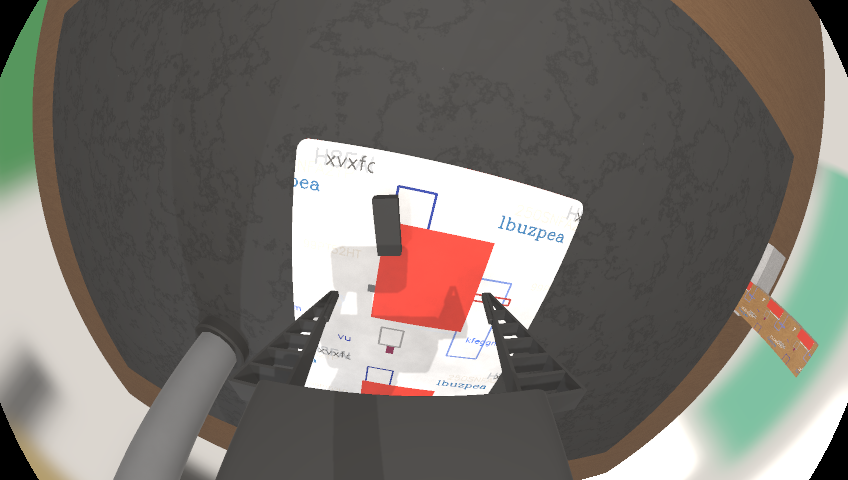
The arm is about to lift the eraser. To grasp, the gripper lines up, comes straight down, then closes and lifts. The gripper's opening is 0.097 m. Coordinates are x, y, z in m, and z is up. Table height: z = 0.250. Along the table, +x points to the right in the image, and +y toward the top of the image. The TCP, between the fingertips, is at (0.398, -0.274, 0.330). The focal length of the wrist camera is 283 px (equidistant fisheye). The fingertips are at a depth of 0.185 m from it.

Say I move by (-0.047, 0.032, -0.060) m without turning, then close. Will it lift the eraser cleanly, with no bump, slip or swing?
No.
